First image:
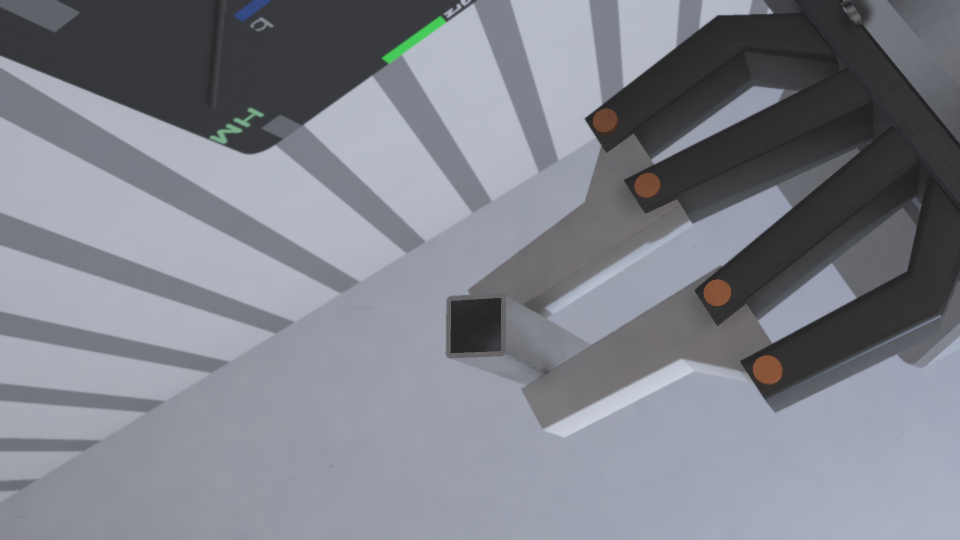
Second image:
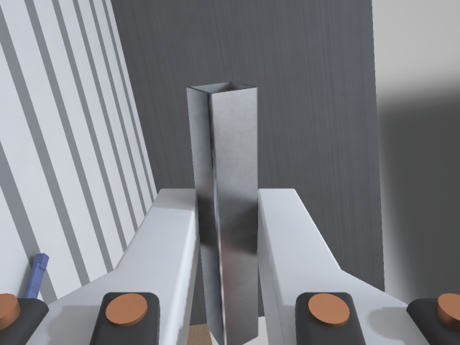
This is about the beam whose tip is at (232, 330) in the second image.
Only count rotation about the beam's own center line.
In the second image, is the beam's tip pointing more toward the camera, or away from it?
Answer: Away
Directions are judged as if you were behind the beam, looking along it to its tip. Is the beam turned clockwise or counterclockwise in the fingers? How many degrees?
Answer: Counterclockwise, 29°
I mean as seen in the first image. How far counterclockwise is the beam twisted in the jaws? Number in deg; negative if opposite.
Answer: -29
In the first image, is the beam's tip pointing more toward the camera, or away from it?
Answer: Toward
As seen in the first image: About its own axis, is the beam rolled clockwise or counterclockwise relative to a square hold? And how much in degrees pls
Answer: Clockwise, 29°
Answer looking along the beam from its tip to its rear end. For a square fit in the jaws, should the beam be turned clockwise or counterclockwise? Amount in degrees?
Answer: Counterclockwise, 29°
